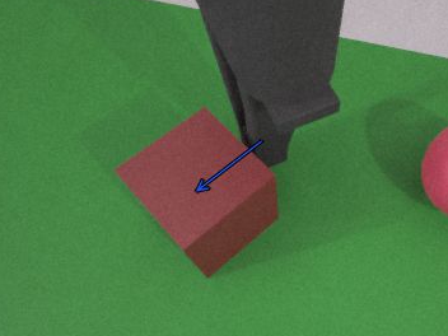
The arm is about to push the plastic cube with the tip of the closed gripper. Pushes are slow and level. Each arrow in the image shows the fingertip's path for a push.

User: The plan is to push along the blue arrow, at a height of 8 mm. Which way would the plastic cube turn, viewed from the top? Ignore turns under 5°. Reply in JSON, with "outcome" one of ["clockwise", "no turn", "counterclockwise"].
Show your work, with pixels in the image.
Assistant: The push goes from [261, 141] to [197, 190].
In the image, it goes mostly left.
The center of mass is at [206, 196]. Projected to the push's height, it's at [212, 210].
The push's line passes above the center of mass.
Pushing left, above the center of mass, turns it counterclockwise.
Answer: {"outcome": "counterclockwise"}
